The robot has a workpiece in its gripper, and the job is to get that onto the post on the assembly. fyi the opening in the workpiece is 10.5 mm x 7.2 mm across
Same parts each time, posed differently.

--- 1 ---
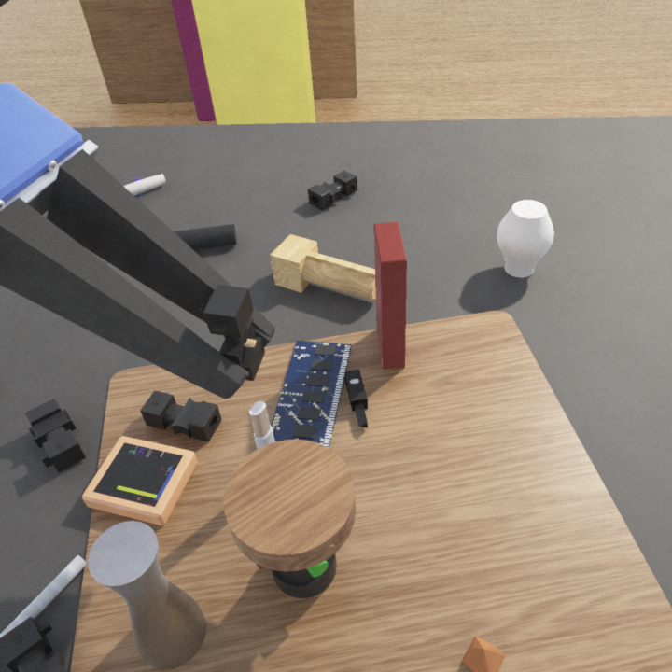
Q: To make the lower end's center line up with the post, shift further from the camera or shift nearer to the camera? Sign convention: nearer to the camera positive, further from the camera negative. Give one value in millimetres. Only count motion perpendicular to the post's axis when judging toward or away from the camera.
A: 4.9
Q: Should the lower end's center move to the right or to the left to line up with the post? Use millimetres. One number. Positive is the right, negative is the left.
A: 1.0
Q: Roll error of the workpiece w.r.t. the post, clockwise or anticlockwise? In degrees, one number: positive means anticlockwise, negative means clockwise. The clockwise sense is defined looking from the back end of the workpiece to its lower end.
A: 18
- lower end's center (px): (244, 363)
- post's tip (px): (257, 406)
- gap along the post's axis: 27.4 mm

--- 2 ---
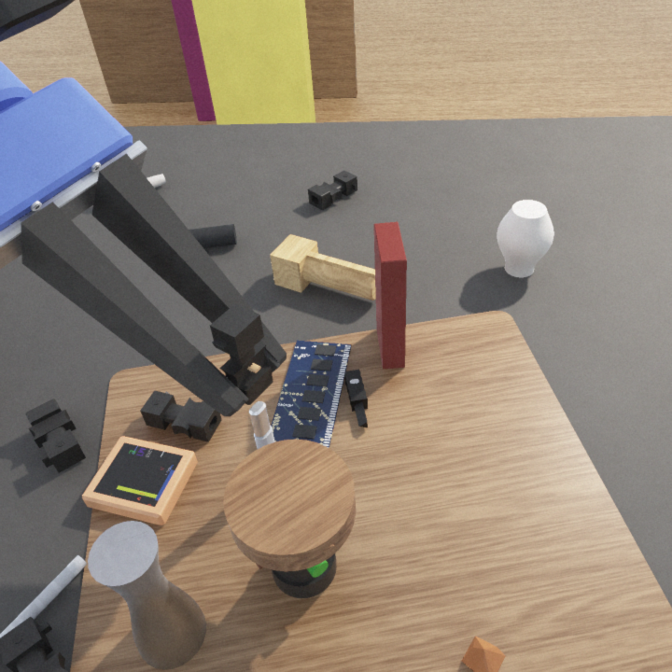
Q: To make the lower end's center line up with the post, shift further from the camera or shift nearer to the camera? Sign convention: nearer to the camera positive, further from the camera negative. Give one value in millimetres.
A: -1.2
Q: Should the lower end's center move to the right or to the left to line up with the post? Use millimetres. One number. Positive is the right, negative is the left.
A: 1.2
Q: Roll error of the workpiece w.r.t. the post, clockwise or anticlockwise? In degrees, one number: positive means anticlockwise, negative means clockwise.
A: -2
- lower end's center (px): (250, 387)
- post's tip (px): (257, 406)
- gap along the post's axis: 16.8 mm

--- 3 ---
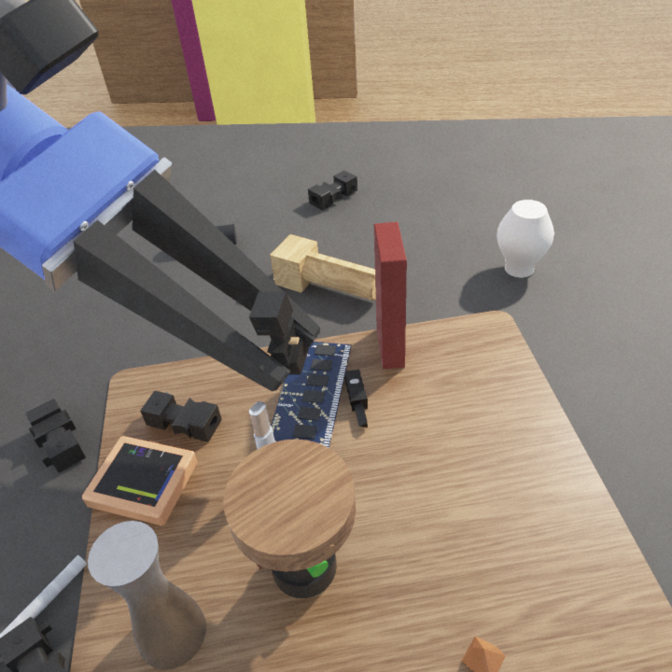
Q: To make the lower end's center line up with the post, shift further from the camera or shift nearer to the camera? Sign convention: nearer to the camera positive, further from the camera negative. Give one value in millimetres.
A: 25.3
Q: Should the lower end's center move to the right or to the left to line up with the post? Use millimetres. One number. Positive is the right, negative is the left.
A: -22.4
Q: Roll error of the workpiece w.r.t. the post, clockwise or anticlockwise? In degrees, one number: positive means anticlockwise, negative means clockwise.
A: 20
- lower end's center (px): (291, 360)
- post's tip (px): (257, 406)
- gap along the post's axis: 2.0 mm

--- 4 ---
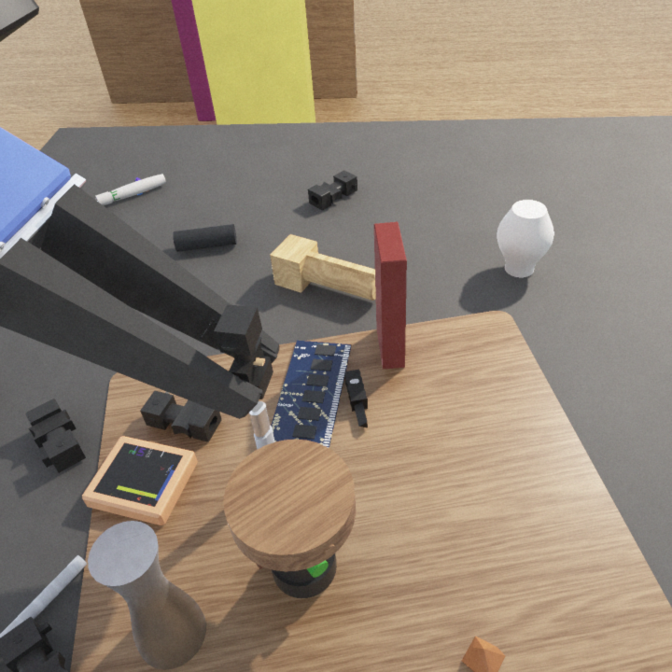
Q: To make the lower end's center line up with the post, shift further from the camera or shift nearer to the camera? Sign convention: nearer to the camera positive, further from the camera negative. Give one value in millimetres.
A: 1.0
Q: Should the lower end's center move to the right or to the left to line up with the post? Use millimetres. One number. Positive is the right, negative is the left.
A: -1.0
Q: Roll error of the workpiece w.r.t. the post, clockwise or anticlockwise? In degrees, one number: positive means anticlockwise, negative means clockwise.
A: 20
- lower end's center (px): (253, 383)
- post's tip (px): (257, 406)
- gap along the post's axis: 16.5 mm

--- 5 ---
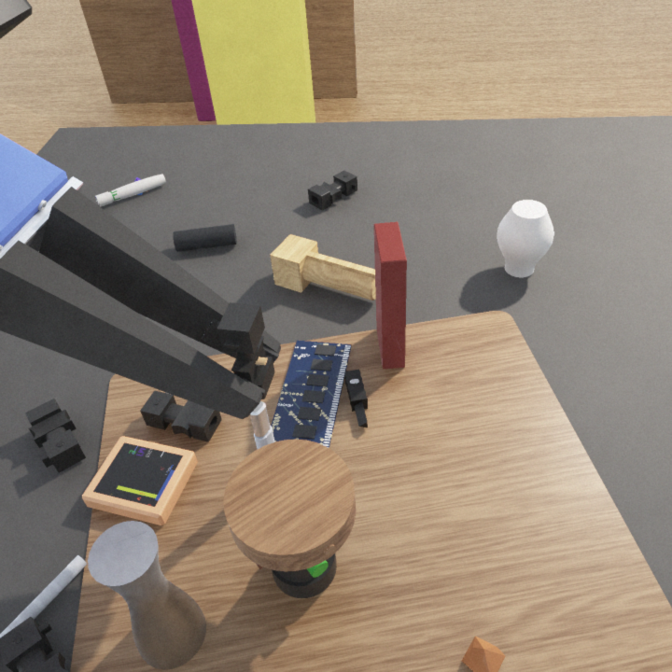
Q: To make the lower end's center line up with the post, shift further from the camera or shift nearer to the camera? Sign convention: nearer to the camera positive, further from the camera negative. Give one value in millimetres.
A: -1.1
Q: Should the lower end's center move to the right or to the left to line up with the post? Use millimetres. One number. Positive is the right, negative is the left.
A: -1.7
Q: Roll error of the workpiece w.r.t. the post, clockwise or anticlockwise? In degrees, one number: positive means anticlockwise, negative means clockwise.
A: 20
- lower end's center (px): (255, 383)
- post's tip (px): (257, 406)
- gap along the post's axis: 18.4 mm

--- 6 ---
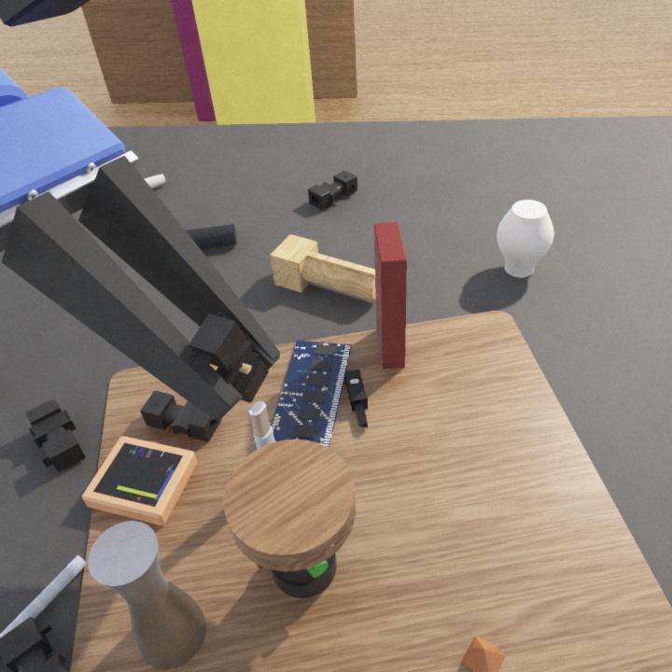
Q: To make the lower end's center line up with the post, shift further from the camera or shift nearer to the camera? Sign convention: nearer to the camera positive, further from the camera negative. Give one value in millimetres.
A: -0.4
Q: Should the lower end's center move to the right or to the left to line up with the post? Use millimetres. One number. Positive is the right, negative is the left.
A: 1.9
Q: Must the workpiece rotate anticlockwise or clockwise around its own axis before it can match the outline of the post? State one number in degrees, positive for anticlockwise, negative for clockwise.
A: -5
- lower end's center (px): (247, 382)
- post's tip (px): (257, 406)
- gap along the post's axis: 19.7 mm

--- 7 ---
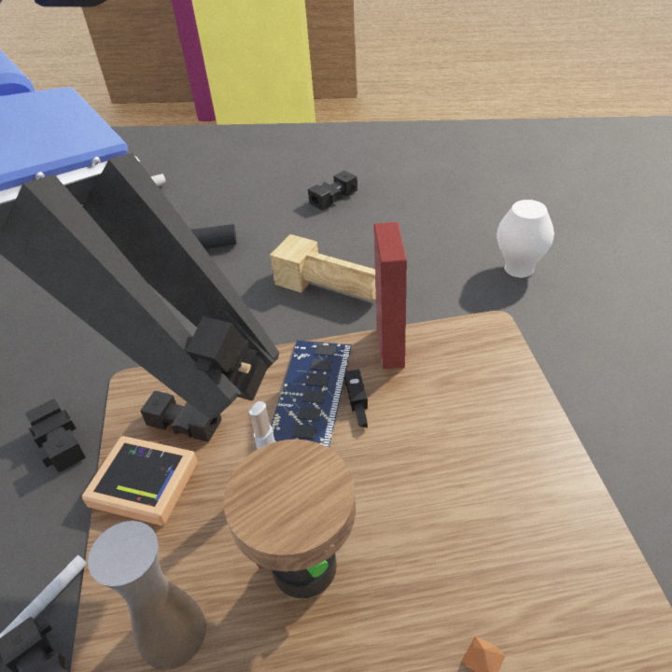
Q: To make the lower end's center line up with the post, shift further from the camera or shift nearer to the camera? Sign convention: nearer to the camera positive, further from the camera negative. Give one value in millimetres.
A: -3.0
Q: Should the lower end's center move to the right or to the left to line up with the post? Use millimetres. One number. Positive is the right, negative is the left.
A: 1.7
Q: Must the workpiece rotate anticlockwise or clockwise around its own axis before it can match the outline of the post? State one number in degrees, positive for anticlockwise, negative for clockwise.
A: -9
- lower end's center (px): (247, 380)
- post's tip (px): (257, 406)
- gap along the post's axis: 24.3 mm

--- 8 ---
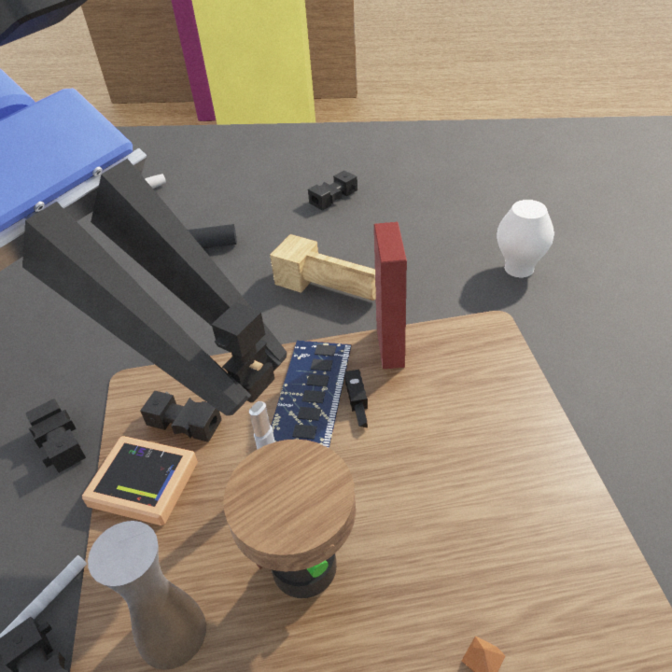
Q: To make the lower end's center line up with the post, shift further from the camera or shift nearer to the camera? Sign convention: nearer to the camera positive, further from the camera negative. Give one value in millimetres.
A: 0.0
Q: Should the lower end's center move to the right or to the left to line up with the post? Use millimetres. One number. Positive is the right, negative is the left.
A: 0.0
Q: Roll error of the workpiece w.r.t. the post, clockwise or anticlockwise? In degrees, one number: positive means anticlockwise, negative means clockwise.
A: 0
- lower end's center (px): (252, 385)
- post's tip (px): (257, 406)
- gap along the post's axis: 16.7 mm
